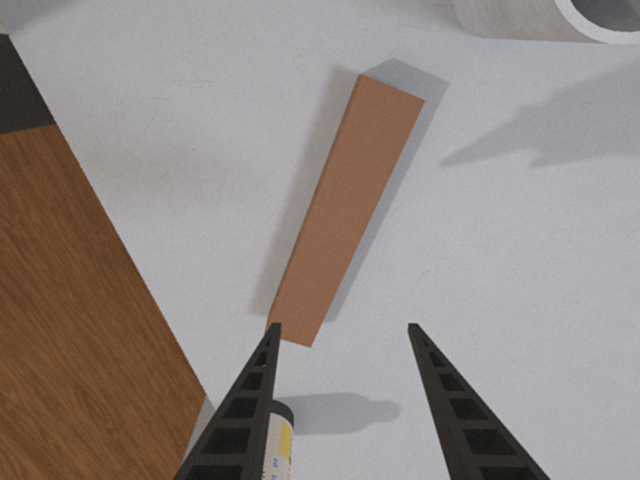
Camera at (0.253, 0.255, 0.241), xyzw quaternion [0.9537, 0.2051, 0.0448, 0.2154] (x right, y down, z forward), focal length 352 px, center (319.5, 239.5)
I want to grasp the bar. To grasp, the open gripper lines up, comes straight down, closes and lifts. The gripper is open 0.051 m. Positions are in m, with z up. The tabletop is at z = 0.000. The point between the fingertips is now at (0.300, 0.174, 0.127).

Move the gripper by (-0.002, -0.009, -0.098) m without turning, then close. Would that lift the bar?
No

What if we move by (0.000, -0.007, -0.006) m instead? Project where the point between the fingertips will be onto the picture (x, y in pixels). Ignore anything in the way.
(336, 328)

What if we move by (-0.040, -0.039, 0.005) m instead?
(216, 370)

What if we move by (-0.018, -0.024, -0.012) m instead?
(284, 335)

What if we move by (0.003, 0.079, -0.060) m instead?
(416, 124)

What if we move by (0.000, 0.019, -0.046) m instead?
(355, 239)

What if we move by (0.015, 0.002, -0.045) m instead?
(366, 278)
